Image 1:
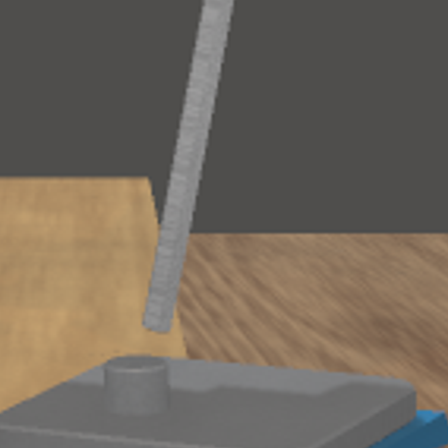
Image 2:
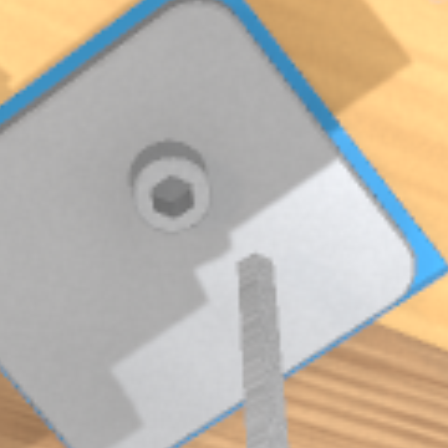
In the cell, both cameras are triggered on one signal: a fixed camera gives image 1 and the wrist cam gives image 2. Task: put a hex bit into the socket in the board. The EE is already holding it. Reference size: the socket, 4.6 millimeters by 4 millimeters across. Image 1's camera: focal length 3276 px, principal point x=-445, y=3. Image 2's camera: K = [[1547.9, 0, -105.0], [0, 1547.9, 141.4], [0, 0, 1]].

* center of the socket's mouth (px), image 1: x=135, y=361
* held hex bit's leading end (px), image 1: x=155, y=329
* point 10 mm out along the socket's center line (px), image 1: x=131, y=281
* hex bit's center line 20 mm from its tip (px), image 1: x=185, y=173
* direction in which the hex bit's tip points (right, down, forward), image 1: [-0.16, 0.98, 0.14]
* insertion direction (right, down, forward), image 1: [0.07, 0.99, 0.12]
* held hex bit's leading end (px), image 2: x=255, y=267
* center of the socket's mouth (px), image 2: x=172, y=197
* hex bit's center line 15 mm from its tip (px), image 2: x=262, y=364
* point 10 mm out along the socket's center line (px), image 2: x=181, y=235
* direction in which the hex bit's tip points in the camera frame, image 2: [0.16, -0.51, 0.85]
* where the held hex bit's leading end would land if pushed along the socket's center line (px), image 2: x=253, y=261
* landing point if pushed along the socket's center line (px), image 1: x=156, y=342

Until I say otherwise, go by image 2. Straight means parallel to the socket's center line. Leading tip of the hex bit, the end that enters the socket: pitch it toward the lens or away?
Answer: Away

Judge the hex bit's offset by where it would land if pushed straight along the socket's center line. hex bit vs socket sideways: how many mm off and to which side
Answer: 5.8 mm, right

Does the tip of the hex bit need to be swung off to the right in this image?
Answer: No.

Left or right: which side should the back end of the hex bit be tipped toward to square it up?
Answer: Right

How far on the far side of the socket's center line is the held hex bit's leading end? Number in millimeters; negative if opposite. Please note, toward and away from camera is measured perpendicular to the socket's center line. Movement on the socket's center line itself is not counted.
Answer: 8.7

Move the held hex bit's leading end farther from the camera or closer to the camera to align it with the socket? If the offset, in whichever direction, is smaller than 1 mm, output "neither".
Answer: closer
